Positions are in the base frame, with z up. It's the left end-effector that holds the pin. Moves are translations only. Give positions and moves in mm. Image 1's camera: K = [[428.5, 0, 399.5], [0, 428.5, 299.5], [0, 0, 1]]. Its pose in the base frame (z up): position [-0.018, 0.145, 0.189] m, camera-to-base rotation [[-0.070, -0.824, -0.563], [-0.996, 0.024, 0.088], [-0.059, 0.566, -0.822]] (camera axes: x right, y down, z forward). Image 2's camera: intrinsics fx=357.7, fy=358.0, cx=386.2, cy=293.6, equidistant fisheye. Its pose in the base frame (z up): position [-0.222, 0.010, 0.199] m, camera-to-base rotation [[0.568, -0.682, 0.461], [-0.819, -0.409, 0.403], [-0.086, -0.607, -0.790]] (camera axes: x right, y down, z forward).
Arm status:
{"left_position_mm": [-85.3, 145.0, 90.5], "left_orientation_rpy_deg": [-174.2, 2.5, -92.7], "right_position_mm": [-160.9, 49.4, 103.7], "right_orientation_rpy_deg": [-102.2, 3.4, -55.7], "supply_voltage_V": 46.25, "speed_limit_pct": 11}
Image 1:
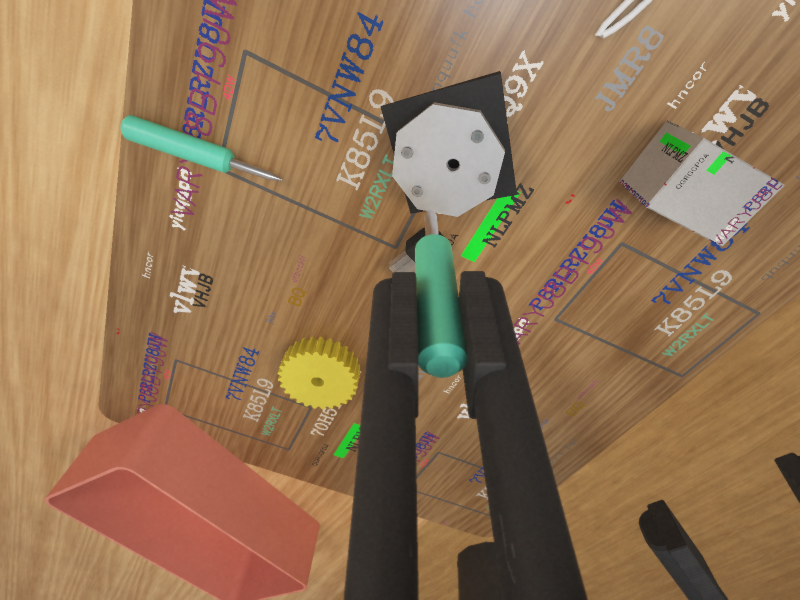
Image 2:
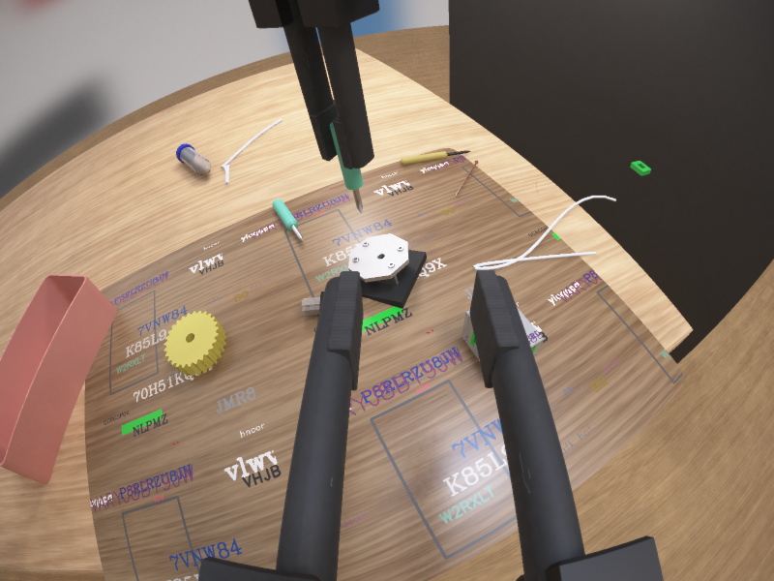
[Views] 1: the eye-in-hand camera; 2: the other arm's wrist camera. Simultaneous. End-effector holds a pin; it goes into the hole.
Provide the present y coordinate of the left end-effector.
145.0
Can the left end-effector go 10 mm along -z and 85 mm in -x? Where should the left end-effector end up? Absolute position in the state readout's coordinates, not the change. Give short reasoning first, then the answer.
Now at [-85.3, 145.0, 90.5]
Move by [-85.0, 0.0, -10.0]
x: -85.3 - 85.0 = -170.3
y: 145.0 + 0.0 = 145.0
z: 90.5 - 10.0 = 80.5
Final answer: [-170.3, 145.0, 80.5]
